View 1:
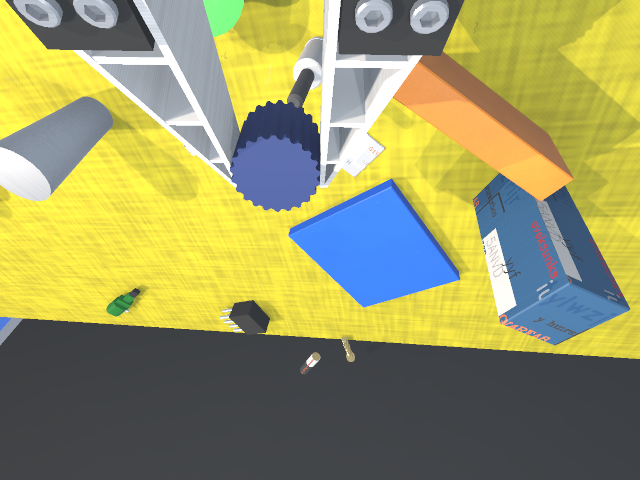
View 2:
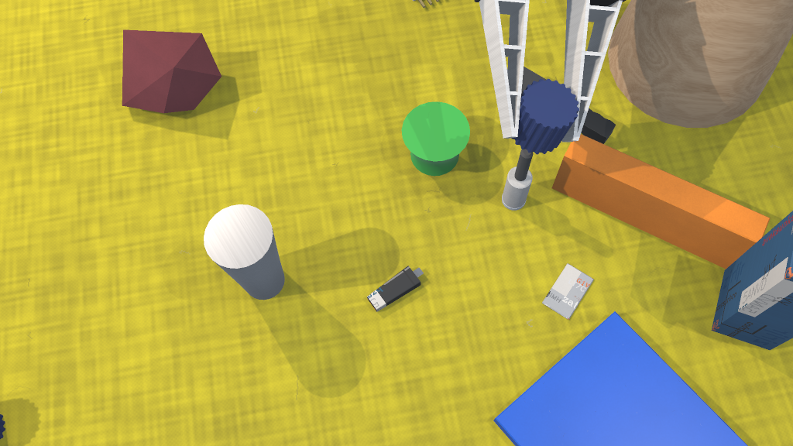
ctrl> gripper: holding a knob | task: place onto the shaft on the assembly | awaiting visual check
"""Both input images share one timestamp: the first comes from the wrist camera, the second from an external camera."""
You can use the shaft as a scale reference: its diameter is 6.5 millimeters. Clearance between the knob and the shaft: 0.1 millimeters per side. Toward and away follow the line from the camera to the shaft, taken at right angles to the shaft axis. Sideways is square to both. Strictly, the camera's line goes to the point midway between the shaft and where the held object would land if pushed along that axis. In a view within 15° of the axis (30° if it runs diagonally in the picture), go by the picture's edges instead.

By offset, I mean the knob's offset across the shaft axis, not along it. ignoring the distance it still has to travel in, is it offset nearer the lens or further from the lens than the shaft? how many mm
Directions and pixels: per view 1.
further from the lens, 1 mm
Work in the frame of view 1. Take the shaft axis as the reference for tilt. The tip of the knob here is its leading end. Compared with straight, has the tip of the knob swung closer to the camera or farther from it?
farther
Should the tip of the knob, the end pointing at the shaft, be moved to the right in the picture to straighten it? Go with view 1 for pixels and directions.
Yes
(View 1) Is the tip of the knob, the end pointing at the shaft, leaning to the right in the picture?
No
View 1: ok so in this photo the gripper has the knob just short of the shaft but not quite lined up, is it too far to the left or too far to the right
too far to the right
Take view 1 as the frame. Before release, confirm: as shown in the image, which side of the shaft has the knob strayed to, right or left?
Right
